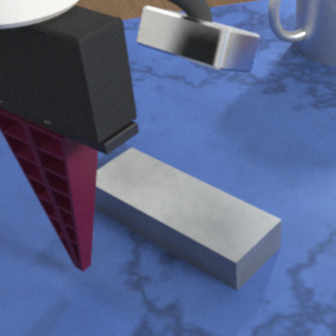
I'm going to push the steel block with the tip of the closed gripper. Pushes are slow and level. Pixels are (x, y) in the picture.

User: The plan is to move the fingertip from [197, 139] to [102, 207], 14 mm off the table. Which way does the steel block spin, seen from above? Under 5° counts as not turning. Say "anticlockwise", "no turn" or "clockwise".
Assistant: anticlockwise
